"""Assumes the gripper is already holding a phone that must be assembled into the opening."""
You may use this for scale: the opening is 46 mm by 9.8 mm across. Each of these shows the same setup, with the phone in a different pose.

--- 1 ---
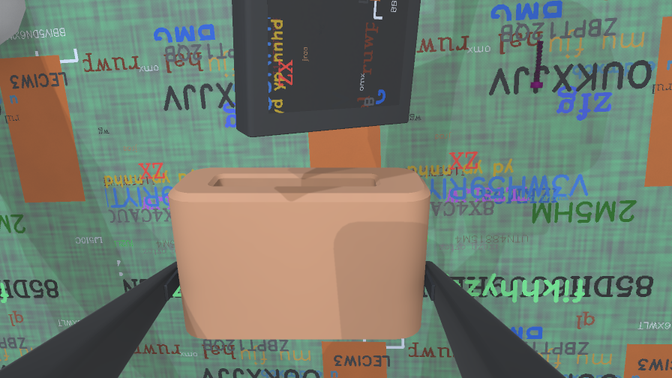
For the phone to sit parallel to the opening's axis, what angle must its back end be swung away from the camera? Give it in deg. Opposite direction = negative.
1
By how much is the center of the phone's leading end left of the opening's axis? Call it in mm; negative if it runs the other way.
-9.1
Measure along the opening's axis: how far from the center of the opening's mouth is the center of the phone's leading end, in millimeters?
17.8 mm

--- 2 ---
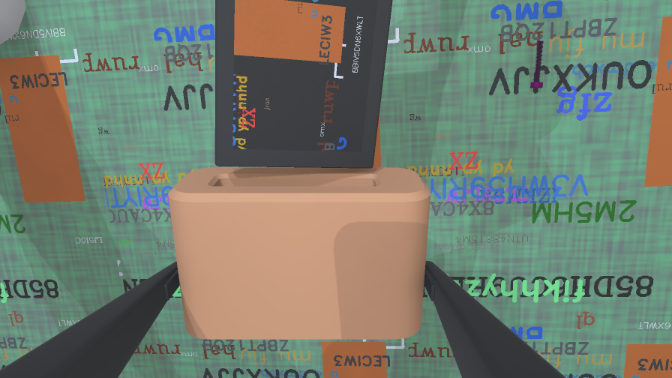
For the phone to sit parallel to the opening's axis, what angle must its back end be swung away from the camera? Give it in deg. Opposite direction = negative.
0
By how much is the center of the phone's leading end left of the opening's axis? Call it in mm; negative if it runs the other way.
-0.3
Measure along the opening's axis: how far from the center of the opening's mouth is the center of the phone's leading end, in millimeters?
3.9 mm

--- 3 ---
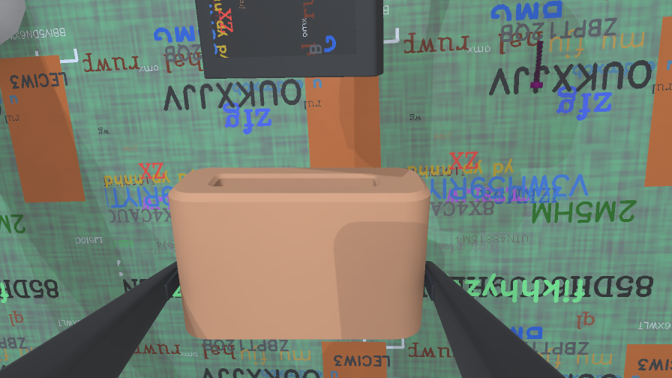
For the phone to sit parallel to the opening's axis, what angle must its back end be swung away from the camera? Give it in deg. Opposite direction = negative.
-1
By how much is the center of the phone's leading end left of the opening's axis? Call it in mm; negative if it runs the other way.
0.2
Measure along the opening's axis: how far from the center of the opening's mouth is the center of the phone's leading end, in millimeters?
29.4 mm

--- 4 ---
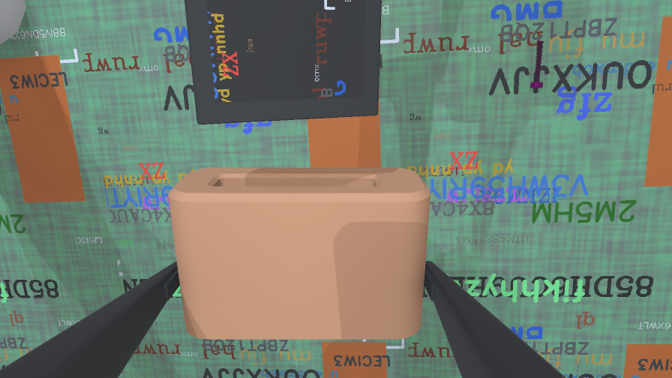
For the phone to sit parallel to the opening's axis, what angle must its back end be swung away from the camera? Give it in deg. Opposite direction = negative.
0
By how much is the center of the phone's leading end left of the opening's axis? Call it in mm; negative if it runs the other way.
0.9
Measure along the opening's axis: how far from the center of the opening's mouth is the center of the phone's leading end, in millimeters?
19.4 mm

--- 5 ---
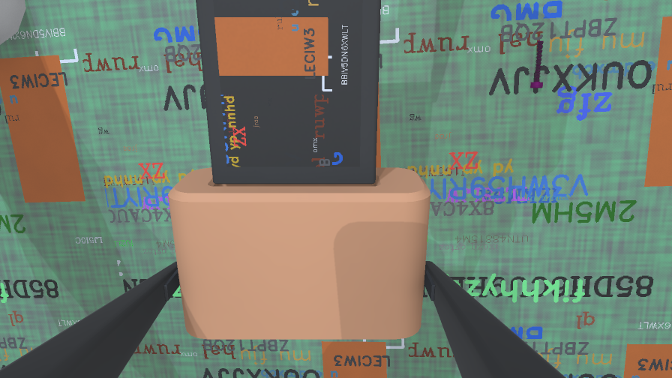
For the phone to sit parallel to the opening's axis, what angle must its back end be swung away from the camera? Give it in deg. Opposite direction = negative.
0
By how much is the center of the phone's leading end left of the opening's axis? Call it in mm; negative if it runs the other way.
0.0
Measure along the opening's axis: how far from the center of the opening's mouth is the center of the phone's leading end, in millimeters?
0.2 mm

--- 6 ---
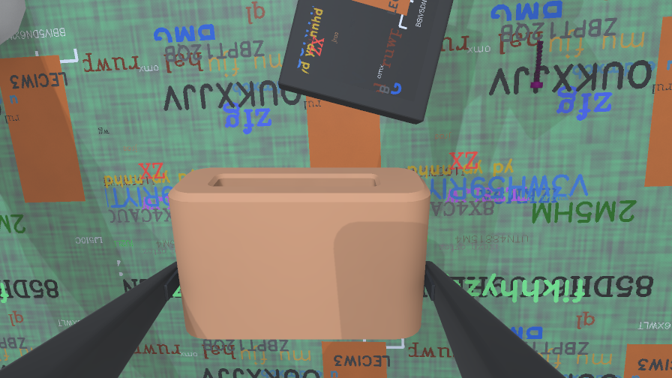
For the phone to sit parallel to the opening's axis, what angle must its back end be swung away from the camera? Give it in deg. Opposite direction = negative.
-18
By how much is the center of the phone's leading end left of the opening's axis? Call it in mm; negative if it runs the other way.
-16.5
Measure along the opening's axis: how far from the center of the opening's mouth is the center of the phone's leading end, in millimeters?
18.8 mm

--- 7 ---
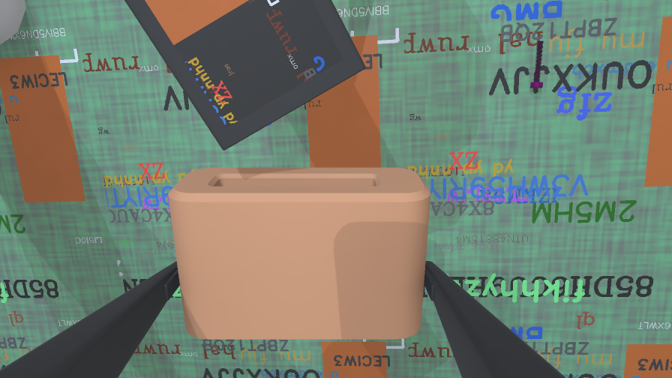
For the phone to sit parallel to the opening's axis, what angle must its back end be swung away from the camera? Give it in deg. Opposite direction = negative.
-3
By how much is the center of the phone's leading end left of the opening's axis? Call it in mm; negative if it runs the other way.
-0.2
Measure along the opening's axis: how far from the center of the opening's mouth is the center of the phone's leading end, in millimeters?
19.7 mm

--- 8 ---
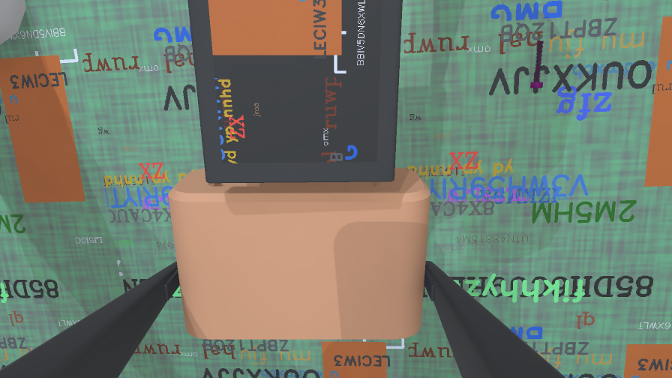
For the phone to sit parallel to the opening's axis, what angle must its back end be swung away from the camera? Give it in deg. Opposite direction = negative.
0
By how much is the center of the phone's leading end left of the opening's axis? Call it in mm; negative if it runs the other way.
-1.6
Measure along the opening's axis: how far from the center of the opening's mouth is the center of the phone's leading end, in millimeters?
5.9 mm
